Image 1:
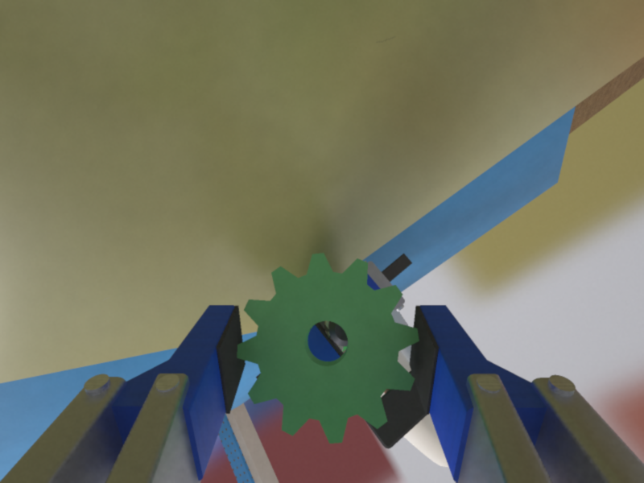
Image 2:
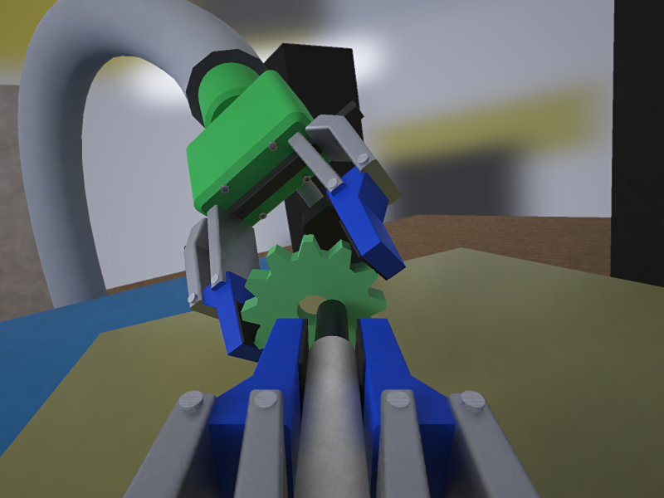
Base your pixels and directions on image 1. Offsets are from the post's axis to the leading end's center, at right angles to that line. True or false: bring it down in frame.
False
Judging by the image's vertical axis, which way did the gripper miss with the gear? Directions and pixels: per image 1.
Down
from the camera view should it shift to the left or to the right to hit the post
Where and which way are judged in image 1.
to the right
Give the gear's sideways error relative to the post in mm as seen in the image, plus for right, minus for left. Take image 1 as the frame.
-6 mm
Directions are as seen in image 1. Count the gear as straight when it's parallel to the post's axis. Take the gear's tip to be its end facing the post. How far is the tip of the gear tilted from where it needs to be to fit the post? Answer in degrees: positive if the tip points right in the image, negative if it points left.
+3°
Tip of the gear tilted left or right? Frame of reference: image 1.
Right
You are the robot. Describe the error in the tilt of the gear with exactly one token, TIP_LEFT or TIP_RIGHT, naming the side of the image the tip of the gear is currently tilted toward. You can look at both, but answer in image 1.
TIP_RIGHT
